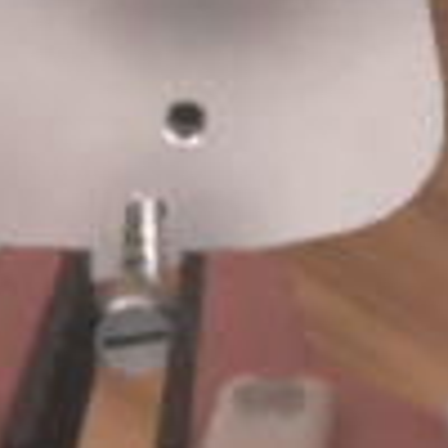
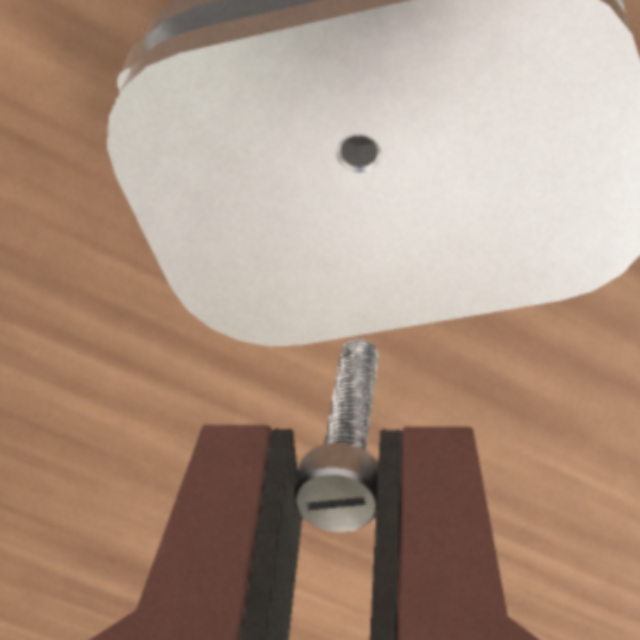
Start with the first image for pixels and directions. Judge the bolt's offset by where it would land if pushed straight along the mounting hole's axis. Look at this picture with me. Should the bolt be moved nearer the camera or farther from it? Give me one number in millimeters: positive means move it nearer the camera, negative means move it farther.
-2 mm

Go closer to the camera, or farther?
Farther.

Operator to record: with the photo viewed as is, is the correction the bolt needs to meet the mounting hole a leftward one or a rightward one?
Rightward

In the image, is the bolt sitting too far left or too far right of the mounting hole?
Left

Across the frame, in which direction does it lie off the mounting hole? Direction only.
left

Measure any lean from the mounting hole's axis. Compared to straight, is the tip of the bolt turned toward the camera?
Yes

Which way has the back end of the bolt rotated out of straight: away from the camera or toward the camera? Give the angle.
Away from the camera, 6.0°

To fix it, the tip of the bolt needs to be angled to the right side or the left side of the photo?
It needs to be angled to the right side.

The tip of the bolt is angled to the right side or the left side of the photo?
It is angled to the left side.

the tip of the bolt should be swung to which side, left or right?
right
